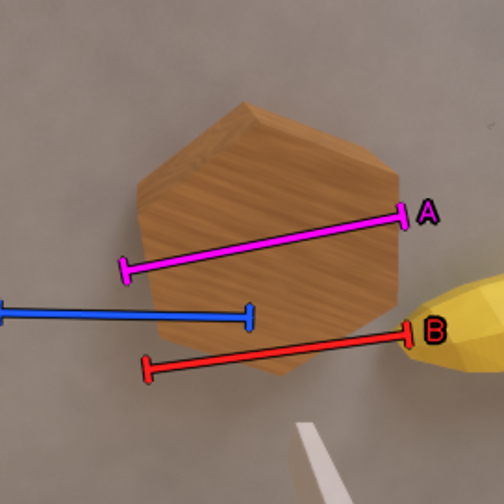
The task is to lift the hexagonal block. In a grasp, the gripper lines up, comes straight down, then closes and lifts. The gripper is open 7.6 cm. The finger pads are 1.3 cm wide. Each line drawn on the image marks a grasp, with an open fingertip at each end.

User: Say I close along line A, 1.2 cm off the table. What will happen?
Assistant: It's held firmly, and lifts cleanly.
